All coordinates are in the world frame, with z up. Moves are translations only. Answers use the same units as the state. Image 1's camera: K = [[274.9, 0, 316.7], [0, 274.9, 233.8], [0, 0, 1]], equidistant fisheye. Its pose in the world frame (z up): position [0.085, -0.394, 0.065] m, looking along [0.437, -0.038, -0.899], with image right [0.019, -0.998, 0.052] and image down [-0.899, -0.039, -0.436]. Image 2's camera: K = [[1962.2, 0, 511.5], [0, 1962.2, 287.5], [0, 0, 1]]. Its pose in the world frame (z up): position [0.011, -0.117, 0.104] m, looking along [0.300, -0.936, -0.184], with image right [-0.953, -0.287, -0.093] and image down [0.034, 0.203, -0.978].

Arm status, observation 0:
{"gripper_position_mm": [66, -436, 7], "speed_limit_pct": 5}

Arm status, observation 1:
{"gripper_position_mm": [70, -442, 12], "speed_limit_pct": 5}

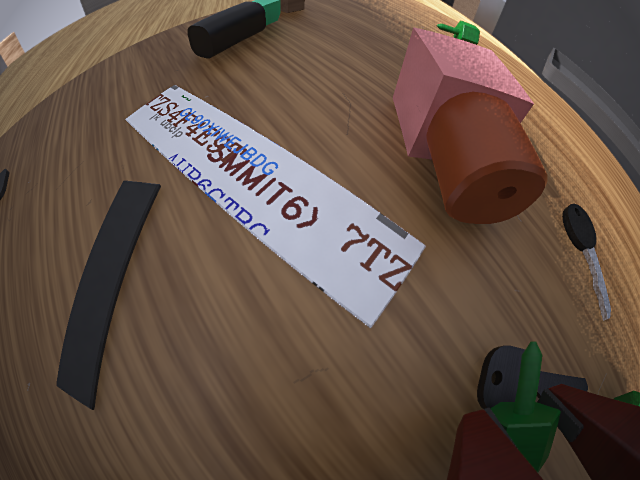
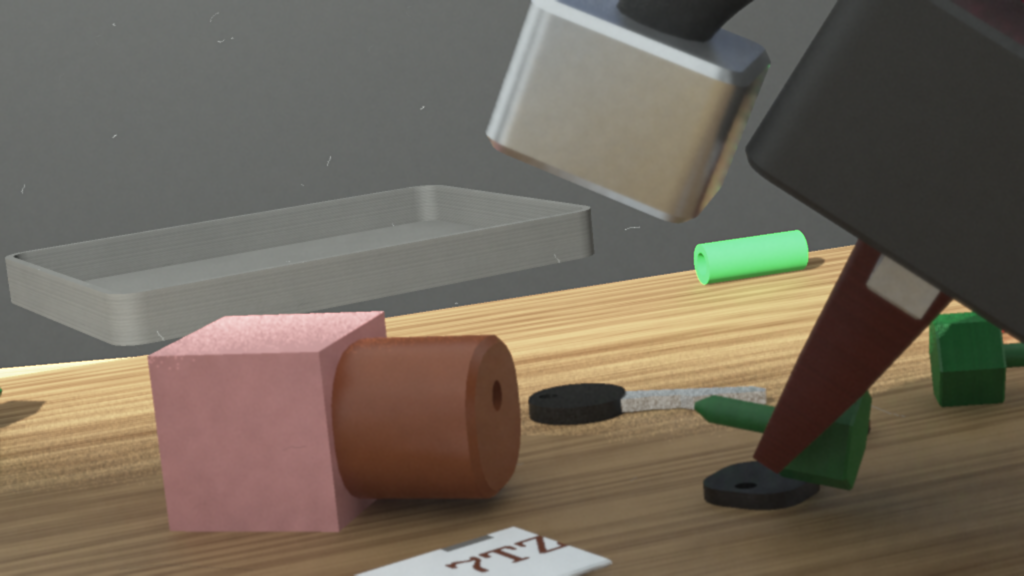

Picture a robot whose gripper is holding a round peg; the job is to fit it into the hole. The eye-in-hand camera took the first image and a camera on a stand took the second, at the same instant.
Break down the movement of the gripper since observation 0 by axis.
[4, -6, 5]
